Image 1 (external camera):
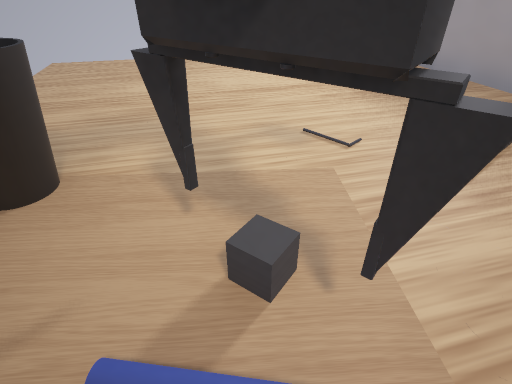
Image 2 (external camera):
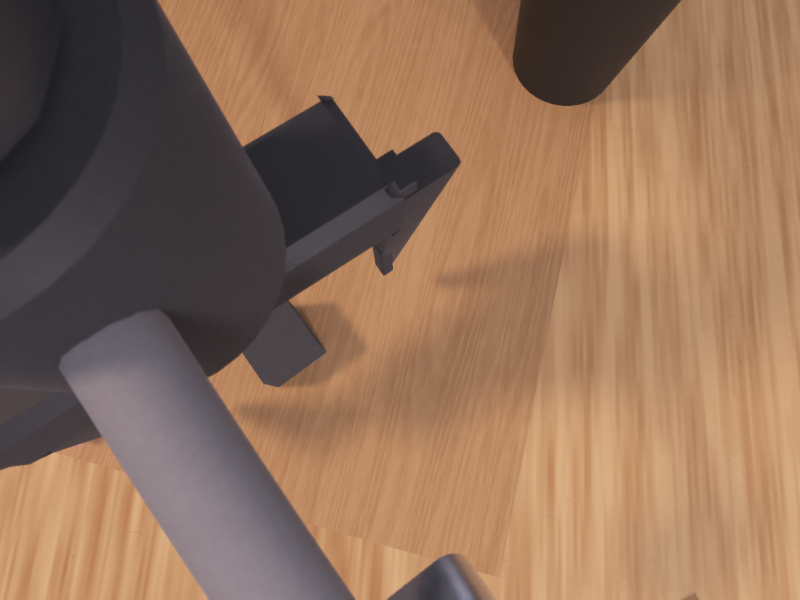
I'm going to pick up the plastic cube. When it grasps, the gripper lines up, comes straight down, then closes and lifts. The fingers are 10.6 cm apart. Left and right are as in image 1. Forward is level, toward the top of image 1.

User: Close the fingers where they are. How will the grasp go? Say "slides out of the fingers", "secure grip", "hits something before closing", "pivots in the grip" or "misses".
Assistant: misses
